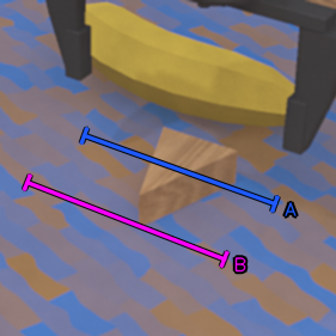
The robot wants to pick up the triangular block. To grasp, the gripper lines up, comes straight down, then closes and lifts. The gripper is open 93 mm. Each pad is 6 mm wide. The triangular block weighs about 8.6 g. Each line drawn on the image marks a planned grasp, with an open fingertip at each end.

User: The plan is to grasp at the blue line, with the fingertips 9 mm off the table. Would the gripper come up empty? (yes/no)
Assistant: no
